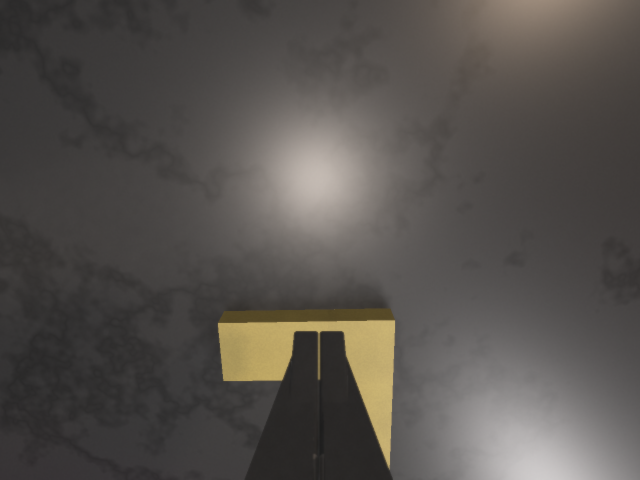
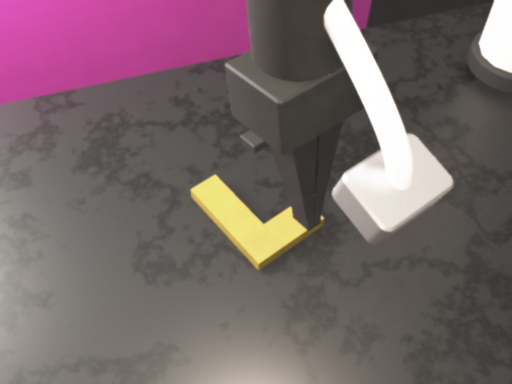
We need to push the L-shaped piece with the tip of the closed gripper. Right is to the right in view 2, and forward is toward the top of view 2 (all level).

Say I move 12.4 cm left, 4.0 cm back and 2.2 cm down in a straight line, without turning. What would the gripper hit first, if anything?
Nothing
